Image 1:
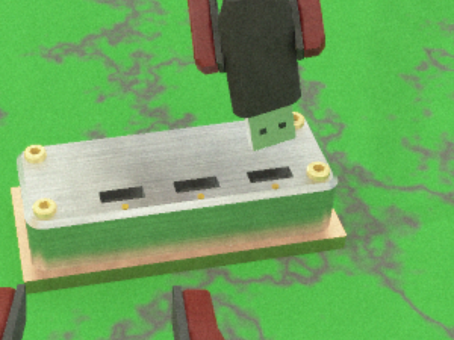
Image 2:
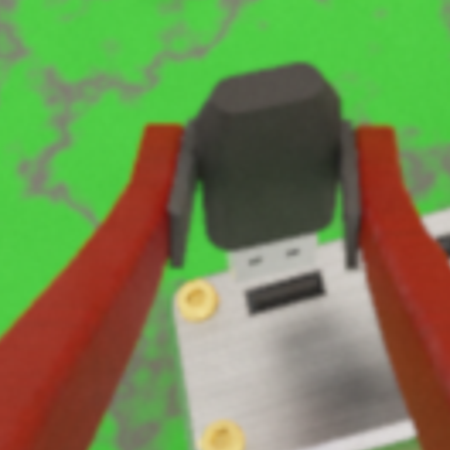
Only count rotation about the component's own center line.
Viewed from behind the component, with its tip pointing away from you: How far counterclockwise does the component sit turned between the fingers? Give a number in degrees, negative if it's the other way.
15
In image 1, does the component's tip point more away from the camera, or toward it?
Away
